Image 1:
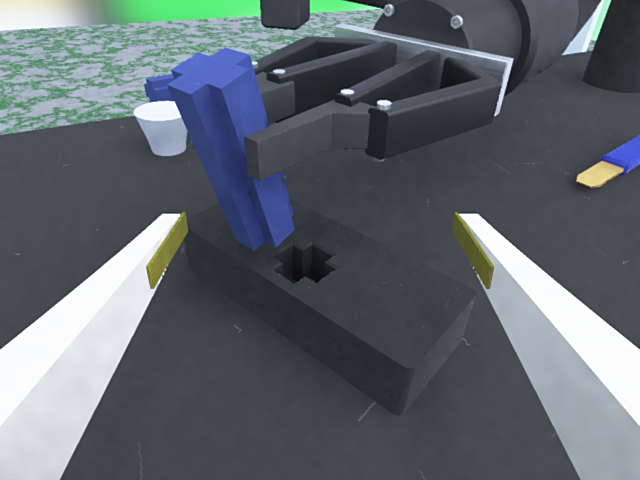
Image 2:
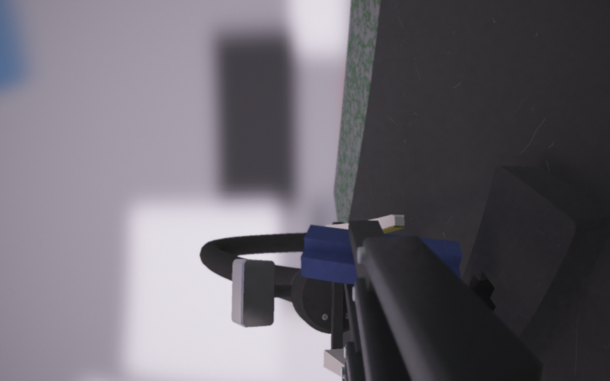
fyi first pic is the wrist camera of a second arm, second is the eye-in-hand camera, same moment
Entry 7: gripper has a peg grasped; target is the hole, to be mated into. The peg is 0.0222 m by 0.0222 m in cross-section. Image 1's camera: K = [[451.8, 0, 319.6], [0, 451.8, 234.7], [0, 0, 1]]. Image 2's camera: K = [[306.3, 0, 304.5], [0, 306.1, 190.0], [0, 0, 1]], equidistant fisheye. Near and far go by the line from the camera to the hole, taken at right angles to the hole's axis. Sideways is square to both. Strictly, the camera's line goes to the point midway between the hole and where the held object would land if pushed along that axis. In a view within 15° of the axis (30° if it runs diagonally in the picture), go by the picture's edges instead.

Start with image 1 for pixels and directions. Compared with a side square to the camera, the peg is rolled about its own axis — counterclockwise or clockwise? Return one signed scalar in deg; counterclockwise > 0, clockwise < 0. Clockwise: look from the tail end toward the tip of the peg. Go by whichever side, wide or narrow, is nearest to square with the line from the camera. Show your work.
Across its tip, its midline runs from x=244, y=245 to x=283, y=208
Square to the camera, that would run from x=237, y=236 to x=291, y=217
So it's rolled about 32° counterclockwise
So: 32
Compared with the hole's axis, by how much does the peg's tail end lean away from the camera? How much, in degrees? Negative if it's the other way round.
-13
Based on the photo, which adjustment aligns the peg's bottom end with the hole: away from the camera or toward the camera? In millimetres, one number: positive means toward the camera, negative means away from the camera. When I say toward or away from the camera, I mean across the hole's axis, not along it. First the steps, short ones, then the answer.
Image 1: tip at x=264, y=226, hole at x=303, y=261
Image 2: tip at x=454, y=268, hole at x=478, y=298
Let g be the gap along the axis, d the offset away from image 1's camera, and s the offset to the right in image 1
s ≈ -15.3 mm
In image 1 it looks 13.1 mm out along the axis: 0.78 g + 0.62 d + 0.03 s = 13.1
In image 2 it looks 9.1 mm out along the axis: 0.84 g - 0.54 d + 0.05 s = 9.1
Solving: g = 14.3 mm, d = 3.9 mm
So: 3.9
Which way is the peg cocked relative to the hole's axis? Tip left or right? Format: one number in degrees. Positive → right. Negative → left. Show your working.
Tip at x=264, y=226
50 mm back along its center line: x=226, y=117
If it were straight, that would be at x=260, y=99
The difference has a component of 32.1 px left
At about 3.21 px/mm, that's 32.1 / 3.21 = 10.0 mm
Its tail end leans asin(10.0 / 50) = 12° that way, so its tip points right
So: 12
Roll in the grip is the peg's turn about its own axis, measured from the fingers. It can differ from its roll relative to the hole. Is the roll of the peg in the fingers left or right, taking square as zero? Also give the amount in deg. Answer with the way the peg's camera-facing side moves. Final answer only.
0 deg
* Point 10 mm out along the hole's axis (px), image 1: x=304, y=241
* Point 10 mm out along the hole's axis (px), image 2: x=460, y=302
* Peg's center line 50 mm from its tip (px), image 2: x=343, y=256
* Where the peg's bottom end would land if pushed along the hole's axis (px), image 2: x=480, y=265
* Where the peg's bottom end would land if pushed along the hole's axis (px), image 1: x=265, y=255
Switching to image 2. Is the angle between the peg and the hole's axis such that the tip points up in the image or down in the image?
Down
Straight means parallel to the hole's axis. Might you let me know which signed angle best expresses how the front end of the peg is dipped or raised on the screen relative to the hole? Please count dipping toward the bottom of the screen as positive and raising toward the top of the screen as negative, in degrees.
+12°
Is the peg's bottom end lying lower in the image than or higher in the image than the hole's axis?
Higher
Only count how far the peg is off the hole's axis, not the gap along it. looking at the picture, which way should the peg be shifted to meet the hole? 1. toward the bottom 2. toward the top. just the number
1
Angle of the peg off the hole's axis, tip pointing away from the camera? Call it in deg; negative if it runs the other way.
-13
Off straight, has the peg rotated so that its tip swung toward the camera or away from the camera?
Toward the camera
